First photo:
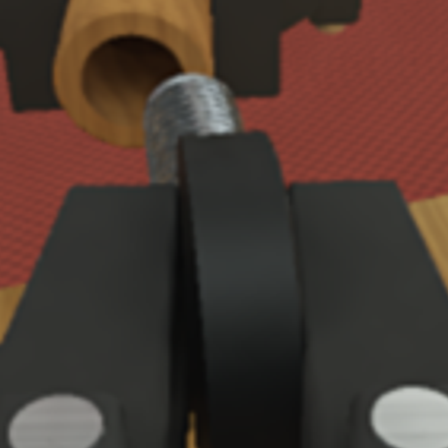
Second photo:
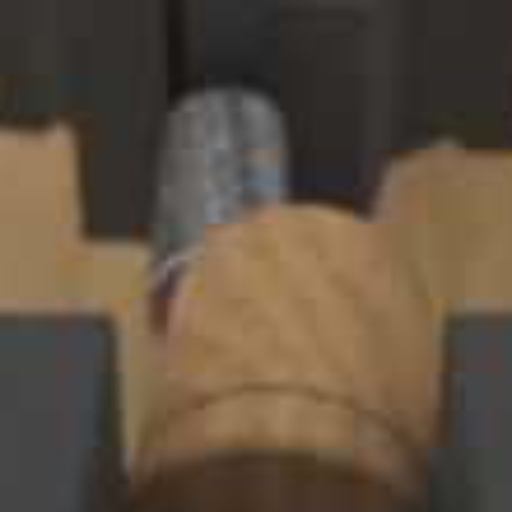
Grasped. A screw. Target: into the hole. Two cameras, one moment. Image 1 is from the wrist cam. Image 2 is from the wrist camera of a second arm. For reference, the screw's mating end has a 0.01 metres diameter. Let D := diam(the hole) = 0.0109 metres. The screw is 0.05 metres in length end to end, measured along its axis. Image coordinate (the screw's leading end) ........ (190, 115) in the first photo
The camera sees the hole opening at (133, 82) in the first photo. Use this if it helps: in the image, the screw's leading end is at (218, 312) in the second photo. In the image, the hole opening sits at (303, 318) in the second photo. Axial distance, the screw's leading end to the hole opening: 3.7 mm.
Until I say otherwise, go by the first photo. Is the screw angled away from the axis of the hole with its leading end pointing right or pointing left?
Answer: Left

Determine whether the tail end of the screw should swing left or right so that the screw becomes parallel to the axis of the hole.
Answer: Left

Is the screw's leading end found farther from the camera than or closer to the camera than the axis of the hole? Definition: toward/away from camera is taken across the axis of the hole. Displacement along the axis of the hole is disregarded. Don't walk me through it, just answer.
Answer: Farther

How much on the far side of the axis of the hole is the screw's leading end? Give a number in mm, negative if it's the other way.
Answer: +1.6

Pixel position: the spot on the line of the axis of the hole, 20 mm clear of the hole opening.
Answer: (123, 184)

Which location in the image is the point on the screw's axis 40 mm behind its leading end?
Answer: (240, 383)

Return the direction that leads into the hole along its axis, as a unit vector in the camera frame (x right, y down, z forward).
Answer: [-0.05, -0.56, 0.83]

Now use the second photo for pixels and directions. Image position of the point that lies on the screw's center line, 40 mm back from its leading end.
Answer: (229, 71)

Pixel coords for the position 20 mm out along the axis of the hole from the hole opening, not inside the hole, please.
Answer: (321, 173)

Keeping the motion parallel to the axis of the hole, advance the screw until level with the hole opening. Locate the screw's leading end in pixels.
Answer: (212, 342)

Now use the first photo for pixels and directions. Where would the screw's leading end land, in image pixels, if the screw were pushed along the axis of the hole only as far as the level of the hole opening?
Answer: (191, 99)

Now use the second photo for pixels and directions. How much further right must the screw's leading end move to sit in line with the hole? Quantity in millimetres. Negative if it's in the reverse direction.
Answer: +5.5

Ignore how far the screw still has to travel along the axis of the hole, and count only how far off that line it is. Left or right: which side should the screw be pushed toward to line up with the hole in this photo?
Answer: right
